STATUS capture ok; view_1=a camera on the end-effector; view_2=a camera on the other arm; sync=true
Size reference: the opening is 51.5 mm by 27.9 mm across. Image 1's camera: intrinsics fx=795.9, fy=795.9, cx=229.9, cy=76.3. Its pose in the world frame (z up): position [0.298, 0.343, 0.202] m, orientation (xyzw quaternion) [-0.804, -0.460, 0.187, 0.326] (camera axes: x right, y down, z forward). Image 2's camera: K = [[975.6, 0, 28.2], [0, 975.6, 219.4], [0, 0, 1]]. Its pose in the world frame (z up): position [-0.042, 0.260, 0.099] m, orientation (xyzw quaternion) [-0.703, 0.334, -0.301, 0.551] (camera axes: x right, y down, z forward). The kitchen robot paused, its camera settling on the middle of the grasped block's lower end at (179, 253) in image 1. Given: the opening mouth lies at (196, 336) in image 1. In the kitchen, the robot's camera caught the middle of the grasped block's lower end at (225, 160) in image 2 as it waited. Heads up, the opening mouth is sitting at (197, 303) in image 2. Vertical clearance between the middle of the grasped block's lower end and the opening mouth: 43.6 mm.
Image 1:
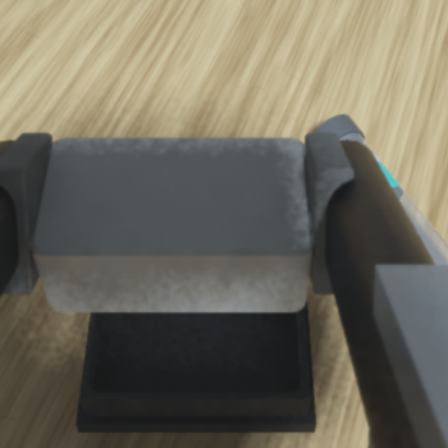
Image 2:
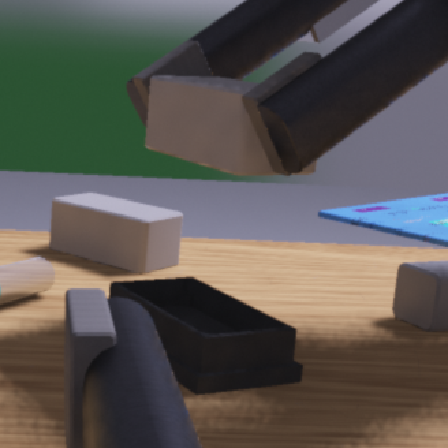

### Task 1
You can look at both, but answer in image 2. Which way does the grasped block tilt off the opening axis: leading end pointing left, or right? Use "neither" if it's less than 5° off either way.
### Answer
neither
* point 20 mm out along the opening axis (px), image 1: (194, 296)
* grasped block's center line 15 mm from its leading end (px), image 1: (176, 212)
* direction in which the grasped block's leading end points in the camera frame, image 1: [0.00, 0.70, 0.72]
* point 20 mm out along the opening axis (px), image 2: (203, 238)
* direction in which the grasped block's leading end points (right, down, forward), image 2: [-0.05, 0.98, 0.21]
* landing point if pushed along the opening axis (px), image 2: (210, 304)
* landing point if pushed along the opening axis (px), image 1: (188, 349)
